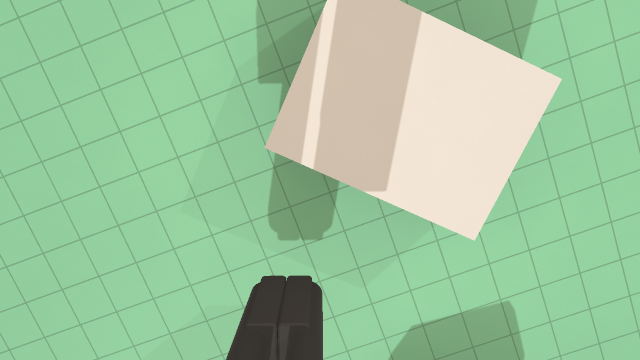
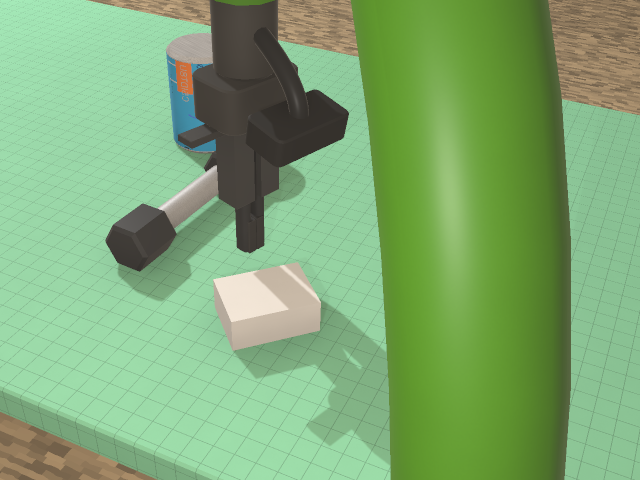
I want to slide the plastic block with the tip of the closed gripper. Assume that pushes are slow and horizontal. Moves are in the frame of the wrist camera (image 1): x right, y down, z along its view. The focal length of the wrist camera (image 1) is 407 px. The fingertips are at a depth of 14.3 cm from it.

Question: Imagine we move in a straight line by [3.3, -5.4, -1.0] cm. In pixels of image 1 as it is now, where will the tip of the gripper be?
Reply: [384, 141]

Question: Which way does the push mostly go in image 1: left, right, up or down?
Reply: up

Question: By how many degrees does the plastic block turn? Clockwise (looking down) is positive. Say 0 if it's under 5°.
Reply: 0
